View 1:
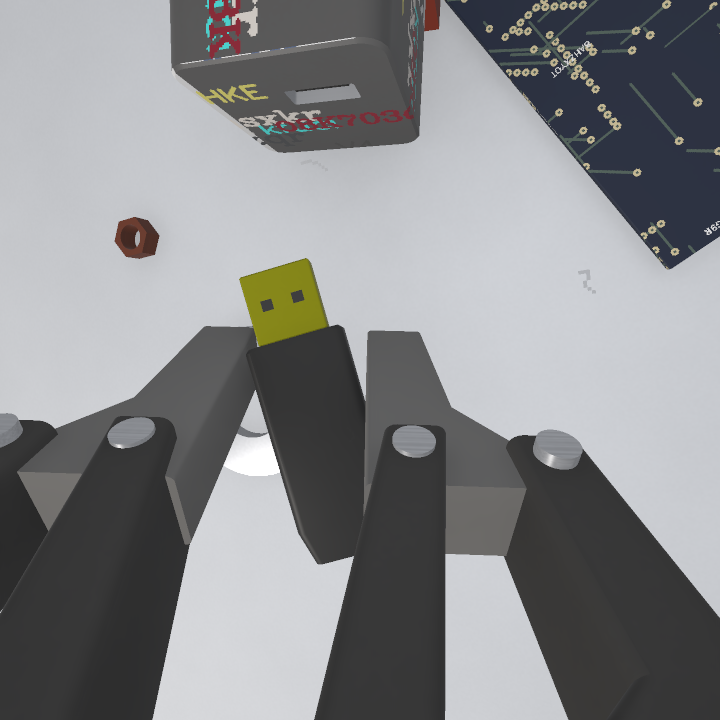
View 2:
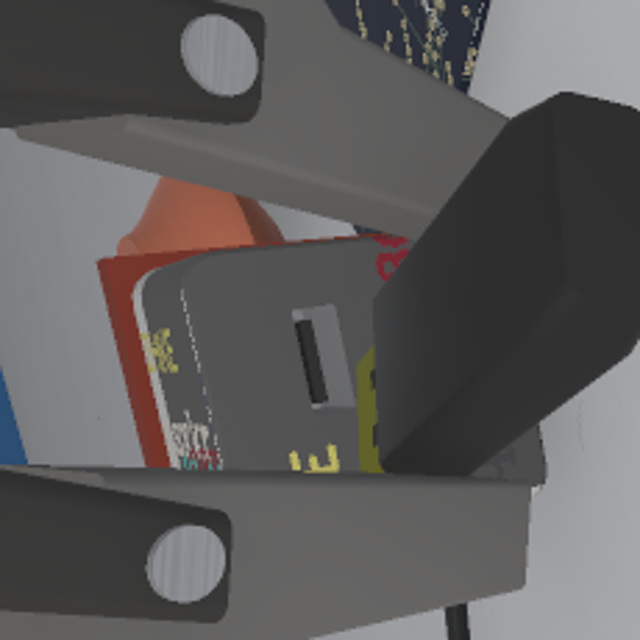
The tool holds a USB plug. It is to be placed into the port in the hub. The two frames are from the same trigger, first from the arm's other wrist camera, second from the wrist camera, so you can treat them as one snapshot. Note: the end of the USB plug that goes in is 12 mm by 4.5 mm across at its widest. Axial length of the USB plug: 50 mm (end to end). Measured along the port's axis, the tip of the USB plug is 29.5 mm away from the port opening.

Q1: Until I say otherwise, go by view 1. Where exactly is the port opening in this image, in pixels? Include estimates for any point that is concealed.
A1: [322, 94]
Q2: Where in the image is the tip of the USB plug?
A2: [275, 269]
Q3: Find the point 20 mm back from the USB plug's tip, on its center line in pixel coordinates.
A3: [308, 382]
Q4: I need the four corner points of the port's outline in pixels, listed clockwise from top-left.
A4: [283, 91], [353, 83], [361, 97], [295, 104]
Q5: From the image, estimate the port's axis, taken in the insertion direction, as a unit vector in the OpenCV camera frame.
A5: [0.03, -0.99, -0.13]
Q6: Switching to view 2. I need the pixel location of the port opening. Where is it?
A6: [324, 360]
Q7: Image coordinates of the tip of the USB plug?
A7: [383, 426]
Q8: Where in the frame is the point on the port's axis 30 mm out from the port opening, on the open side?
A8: [427, 354]
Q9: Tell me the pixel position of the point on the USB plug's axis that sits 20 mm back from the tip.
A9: [452, 355]
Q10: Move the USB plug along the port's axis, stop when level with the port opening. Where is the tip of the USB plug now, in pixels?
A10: [287, 419]
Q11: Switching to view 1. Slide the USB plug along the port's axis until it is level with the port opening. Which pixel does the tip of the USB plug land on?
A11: [276, 82]
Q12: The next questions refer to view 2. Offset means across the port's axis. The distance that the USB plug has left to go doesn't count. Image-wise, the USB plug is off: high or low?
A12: Low
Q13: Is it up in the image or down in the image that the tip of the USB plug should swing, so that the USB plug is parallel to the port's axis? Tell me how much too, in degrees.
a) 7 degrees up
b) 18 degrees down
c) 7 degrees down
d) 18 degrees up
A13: d
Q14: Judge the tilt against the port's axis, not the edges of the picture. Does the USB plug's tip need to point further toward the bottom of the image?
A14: No
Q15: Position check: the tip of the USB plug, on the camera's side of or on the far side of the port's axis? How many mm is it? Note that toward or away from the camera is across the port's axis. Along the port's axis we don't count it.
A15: 4.1 mm to the camera's side
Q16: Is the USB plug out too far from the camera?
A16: No
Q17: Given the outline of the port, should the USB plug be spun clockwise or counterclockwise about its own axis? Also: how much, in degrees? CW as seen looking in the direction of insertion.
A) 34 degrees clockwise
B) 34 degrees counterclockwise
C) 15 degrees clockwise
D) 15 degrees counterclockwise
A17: D
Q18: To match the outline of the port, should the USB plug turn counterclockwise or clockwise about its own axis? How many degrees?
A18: 15 degrees counterclockwise
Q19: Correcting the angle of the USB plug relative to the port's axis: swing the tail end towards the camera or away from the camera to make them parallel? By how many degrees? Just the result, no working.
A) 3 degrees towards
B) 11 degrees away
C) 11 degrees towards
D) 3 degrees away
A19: D
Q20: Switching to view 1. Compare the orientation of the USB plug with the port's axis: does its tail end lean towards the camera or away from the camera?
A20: towards
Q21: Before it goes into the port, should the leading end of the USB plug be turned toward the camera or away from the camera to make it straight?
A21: toward
